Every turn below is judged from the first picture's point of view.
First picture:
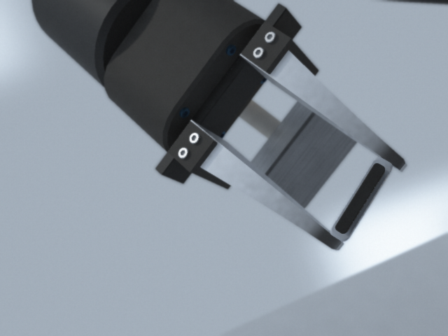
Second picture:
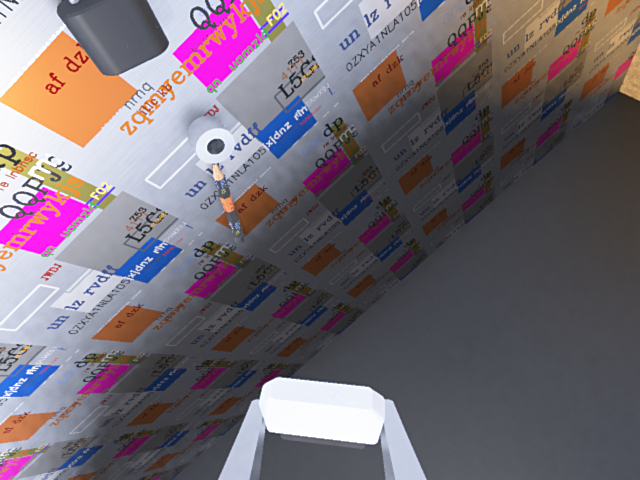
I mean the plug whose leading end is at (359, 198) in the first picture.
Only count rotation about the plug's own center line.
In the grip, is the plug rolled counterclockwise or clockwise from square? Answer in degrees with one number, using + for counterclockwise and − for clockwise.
6
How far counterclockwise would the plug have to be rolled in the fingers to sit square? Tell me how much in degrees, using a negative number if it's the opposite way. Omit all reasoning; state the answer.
-6
